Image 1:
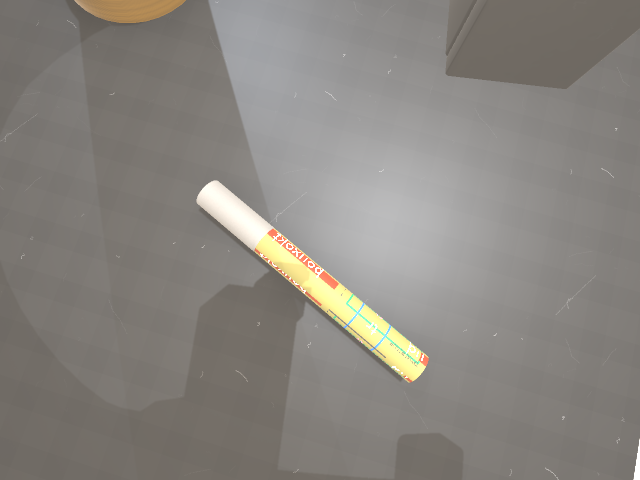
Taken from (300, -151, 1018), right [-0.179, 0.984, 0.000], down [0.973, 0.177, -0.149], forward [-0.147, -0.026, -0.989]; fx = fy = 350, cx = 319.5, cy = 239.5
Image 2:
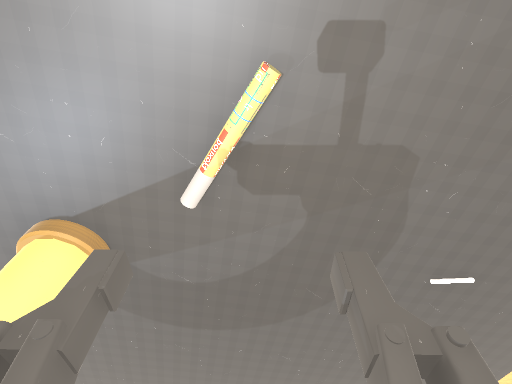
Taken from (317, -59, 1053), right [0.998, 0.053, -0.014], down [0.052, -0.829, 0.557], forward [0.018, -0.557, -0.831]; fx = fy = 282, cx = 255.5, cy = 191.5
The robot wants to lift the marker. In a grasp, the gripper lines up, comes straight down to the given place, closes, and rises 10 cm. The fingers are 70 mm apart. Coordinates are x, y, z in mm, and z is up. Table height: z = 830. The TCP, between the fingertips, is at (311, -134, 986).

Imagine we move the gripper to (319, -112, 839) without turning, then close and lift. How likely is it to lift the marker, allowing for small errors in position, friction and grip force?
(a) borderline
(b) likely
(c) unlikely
a
